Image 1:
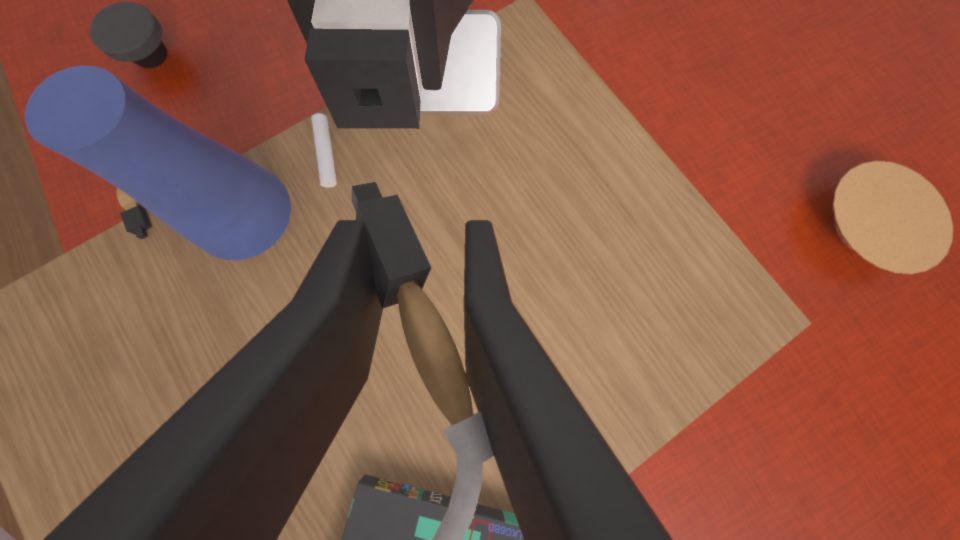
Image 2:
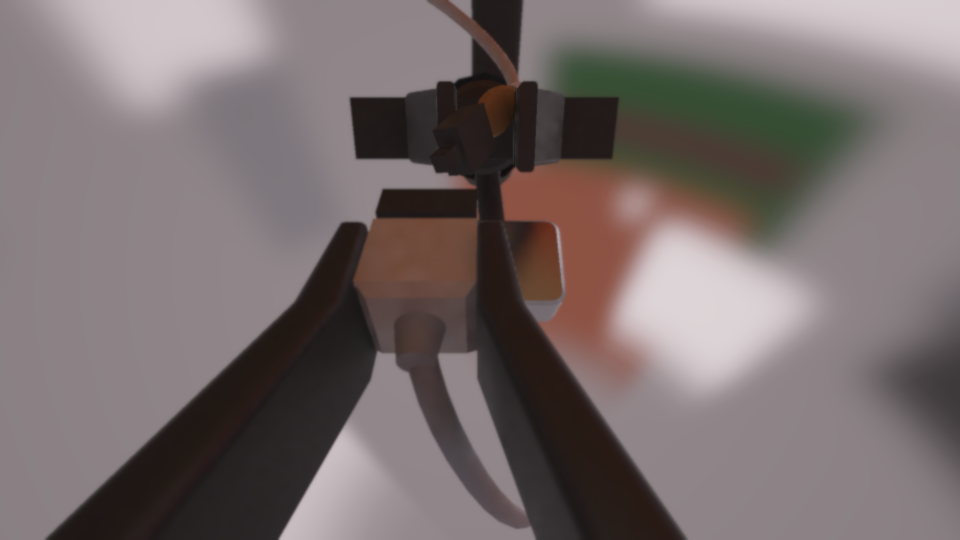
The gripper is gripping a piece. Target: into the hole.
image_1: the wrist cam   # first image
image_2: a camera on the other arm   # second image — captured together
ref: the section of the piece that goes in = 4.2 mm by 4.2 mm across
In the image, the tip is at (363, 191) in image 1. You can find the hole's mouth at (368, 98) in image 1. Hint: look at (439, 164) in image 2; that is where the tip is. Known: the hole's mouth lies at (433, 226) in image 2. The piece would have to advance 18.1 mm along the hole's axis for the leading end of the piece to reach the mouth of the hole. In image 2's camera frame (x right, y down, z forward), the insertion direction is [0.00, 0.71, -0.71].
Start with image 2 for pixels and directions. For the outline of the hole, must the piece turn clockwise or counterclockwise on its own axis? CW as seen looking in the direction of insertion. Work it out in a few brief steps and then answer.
Across its tip, its midline runs from (436, 156) to (443, 173)
Matched to the hole, that would run from (439, 156) to (440, 173)
So it's rolled about 18° clockwise
Answer: Counterclockwise
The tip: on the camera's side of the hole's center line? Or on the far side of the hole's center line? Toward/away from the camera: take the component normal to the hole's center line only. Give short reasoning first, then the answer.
Image 2: tip at (439, 164), hole at (433, 226)
Image 1: tip at (363, 191), hole at (368, 98)
Let g be the gap along the axis, d the offset away from image 2's camera, and s the offset to the right in image 2
s ≈ -0.4 mm
In image 2 it looks 13.4 mm out along the axis: 0.63 g - 0.78 d = 13.4
In image 1 it looks 0.9 mm across the axis (right is positive): -0.49 d + 0.87 s = 0.9
Solving: g = 18.1 mm, d = -2.5 mm
Answer: Camera's side
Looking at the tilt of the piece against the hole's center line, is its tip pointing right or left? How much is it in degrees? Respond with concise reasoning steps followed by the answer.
Tip at (439, 164)
30 mm back along its center line: (494, 112)
If it were straight, that would be at (447, 108)
The difference has a component of 46.4 px right
At about 3.7 px/mm, that's 46.4 / 3.7 = 12.5 mm
Its back end leans asin(12.5 / 30) = 25° that way, so its tip points left
Answer: Left, 25°
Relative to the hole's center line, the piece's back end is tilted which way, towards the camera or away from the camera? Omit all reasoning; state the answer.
Towards
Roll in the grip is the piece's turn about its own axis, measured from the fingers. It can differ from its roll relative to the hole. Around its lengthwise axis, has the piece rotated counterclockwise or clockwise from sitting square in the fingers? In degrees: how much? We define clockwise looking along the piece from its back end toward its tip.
Clockwise, 18°
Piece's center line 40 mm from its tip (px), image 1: (457, 408)
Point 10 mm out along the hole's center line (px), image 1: (363, 143)
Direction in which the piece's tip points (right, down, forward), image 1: [-0.43, -0.85, 0.29]
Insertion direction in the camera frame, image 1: [-0.01, -0.94, 0.33]
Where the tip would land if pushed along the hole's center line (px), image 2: (432, 215)
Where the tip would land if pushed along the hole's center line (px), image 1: (371, 108)
